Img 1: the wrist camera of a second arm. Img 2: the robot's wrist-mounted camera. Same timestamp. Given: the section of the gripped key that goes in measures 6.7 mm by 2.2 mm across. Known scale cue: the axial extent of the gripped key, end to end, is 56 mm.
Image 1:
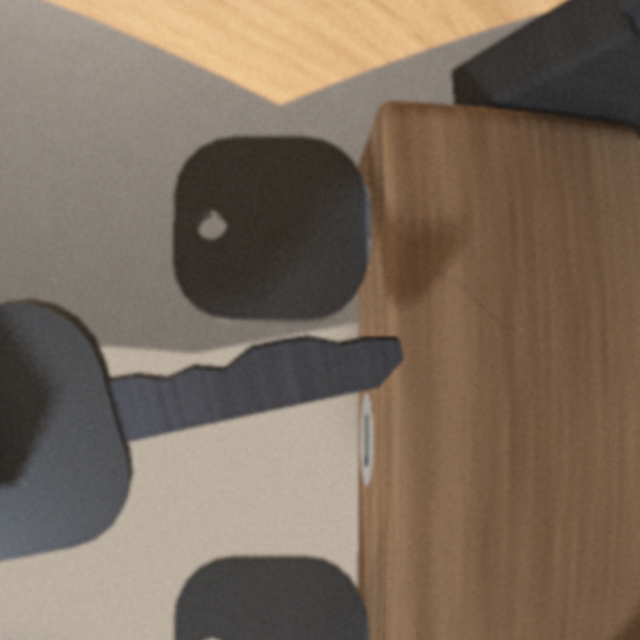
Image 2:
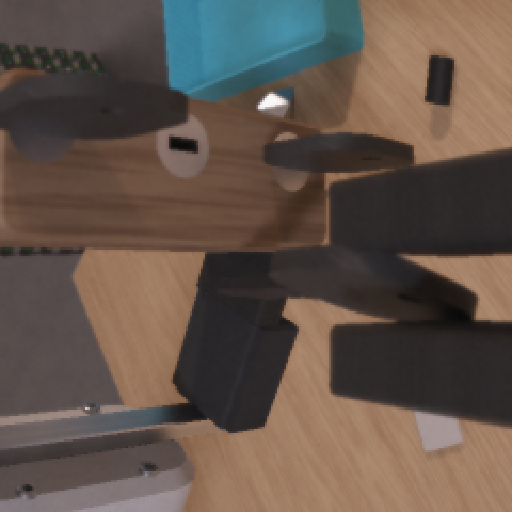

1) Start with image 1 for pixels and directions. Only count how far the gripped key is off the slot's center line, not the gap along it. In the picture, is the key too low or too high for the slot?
It's too high in the picture.
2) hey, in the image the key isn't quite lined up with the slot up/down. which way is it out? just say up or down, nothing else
up
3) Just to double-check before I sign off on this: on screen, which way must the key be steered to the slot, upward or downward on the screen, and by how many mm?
Downward, 10.8 mm
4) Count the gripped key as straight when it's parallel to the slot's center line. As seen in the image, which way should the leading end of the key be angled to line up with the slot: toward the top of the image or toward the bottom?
bottom
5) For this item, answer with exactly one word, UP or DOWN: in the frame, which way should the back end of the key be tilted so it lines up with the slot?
UP
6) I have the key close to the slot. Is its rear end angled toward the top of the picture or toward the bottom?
Bottom
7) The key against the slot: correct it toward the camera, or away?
away
